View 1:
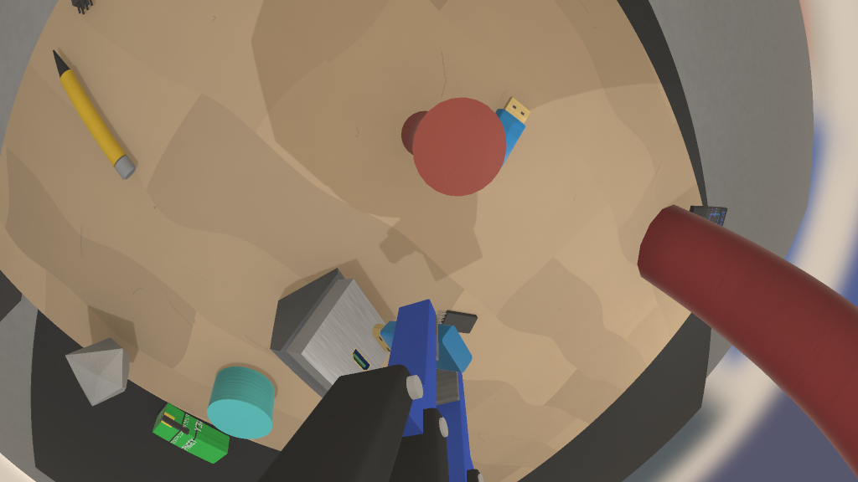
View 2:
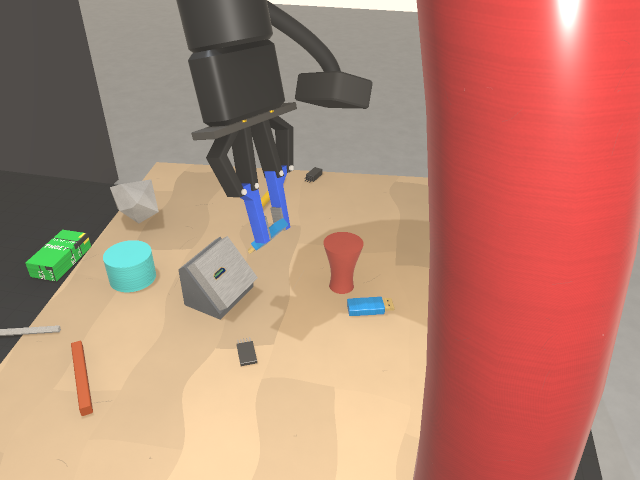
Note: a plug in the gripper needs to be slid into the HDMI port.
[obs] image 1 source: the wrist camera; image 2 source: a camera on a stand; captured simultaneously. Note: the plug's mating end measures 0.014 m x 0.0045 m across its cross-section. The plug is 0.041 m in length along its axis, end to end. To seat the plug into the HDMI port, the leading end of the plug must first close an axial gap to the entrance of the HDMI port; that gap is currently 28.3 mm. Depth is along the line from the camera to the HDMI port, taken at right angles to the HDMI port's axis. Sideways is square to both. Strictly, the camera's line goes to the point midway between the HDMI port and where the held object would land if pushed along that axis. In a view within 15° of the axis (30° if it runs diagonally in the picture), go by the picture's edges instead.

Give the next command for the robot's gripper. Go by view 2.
Swing the plug's tail end 11° down in the image and 7° towards the camera, pivoting on its tip. Roll it 7° counterclockwise, as seen from its tail end. Move the plug 5.8 mm down in the image and 21.5 mm towards the camera. Then slide it straight in.
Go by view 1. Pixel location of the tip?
(381, 339)
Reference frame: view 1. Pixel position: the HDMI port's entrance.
(360, 360)
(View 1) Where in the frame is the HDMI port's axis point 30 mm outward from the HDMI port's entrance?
(408, 367)
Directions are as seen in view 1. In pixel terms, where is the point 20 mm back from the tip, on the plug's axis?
(414, 344)
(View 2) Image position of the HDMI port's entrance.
(219, 272)
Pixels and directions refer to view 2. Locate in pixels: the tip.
(252, 249)
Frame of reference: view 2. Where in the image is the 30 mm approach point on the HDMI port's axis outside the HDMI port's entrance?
(239, 263)
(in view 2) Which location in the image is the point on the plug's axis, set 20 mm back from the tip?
(265, 237)
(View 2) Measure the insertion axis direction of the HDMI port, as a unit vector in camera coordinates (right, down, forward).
[-0.68, 0.31, 0.66]
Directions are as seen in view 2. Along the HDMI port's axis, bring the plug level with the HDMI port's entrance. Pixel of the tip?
(233, 258)
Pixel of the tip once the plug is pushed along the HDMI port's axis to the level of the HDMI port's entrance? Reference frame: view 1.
(335, 335)
